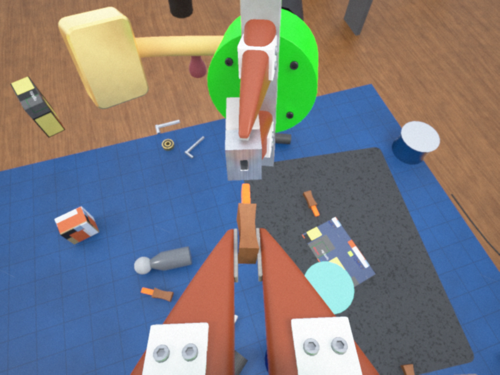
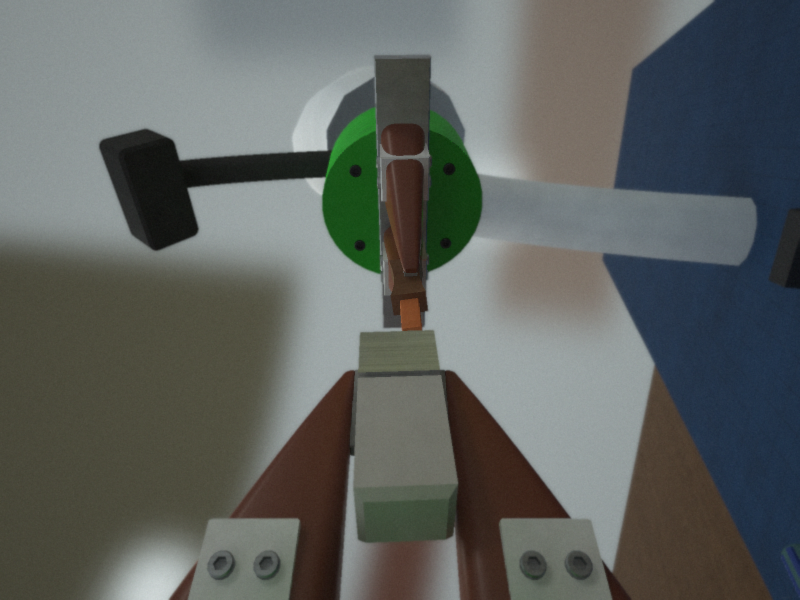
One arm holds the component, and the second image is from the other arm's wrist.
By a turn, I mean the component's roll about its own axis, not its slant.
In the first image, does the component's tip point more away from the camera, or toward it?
Away
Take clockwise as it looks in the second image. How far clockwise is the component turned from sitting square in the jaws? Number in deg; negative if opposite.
-7
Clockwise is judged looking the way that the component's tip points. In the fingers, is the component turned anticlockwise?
No
